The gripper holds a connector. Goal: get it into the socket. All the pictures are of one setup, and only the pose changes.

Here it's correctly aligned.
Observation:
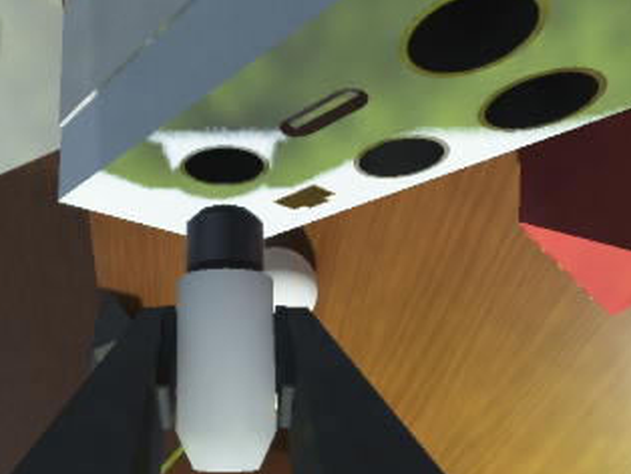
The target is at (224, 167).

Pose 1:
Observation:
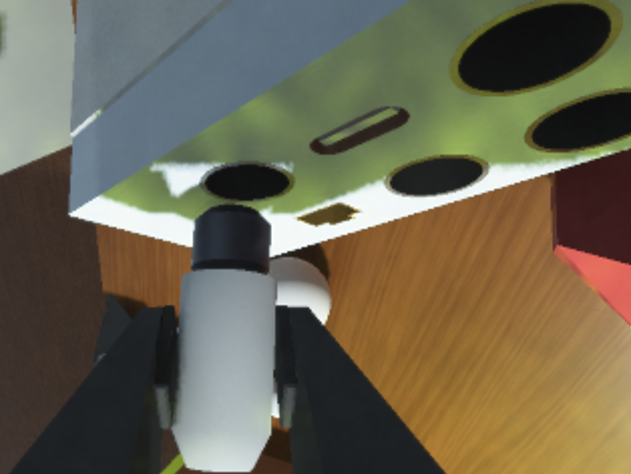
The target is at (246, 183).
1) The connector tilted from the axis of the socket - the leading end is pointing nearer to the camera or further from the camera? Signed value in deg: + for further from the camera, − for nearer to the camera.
-0.4

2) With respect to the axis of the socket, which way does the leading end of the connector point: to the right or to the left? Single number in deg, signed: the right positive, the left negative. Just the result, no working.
2.9

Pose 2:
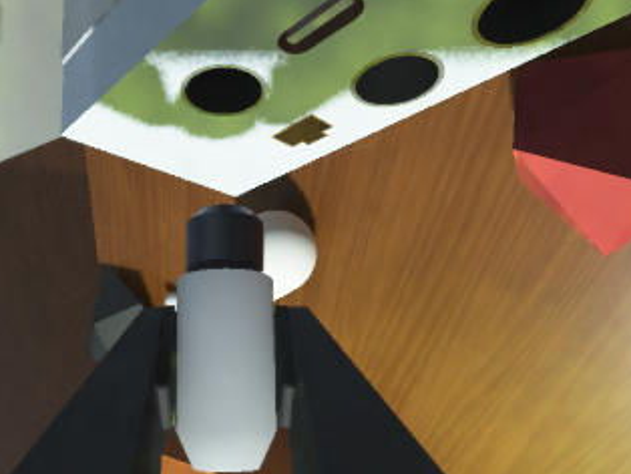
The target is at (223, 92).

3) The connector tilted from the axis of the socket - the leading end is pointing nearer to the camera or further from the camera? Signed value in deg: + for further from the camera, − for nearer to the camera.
0.0

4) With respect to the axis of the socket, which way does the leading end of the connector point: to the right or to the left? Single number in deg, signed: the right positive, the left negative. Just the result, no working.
0.0

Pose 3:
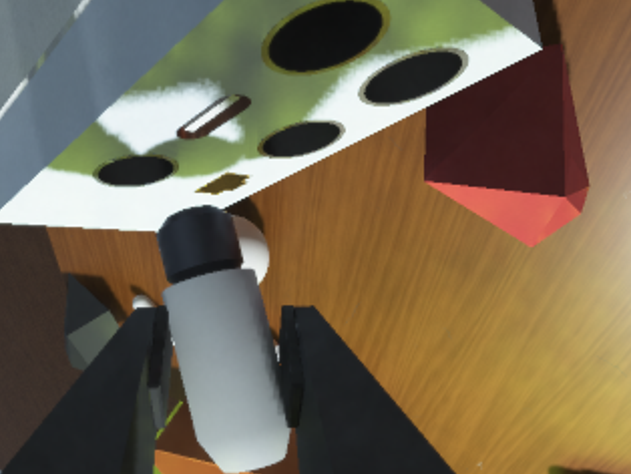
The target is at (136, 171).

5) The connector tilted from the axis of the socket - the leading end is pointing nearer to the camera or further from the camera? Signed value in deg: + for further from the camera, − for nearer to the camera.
1.2

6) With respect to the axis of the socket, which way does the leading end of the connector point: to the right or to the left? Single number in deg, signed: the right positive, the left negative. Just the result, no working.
-4.9

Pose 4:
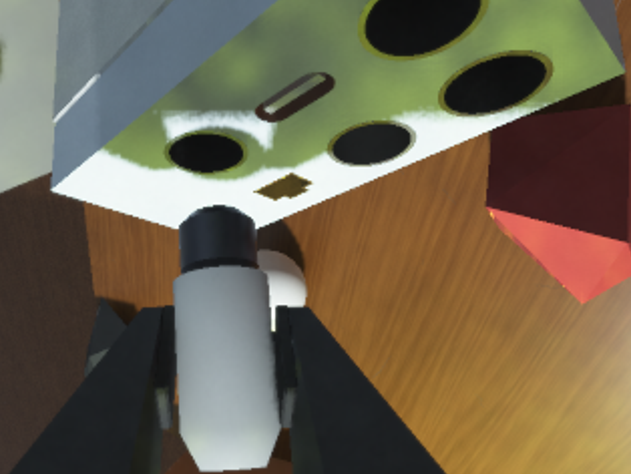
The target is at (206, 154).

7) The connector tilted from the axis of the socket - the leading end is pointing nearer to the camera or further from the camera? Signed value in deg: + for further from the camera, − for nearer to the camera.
0.5

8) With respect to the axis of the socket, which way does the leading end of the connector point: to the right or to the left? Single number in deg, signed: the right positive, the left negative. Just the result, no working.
-3.5

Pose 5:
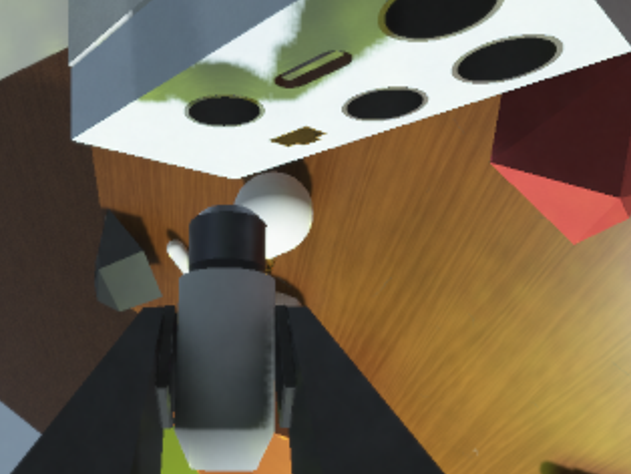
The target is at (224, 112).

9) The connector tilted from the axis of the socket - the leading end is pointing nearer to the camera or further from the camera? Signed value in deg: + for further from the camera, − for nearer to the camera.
10.2

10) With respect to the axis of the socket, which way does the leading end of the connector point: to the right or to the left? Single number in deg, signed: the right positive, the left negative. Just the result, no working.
1.4

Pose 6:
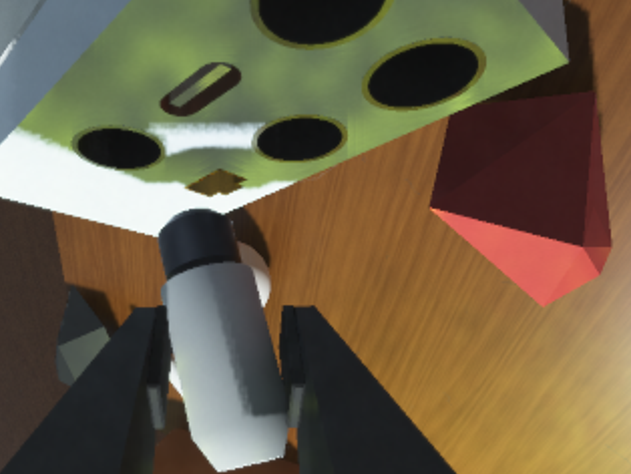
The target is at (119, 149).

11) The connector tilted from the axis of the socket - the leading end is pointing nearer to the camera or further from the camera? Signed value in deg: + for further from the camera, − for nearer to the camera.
7.8

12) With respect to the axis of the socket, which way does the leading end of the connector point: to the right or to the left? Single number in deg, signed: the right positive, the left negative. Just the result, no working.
-12.0

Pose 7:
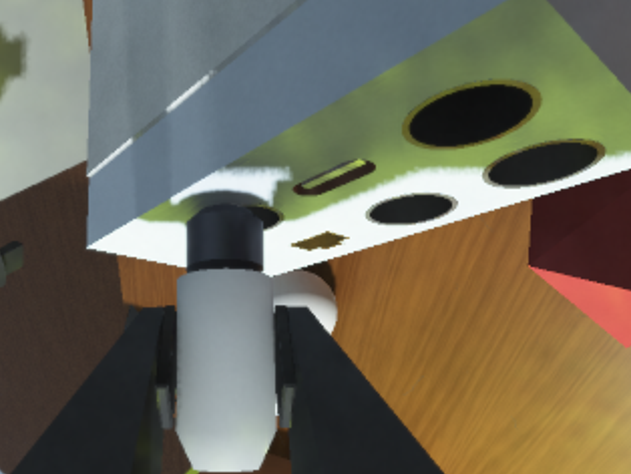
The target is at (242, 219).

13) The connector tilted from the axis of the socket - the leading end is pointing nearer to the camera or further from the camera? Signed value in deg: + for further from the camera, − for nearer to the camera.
0.0

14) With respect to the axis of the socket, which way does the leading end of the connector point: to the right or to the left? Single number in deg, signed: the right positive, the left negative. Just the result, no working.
0.0
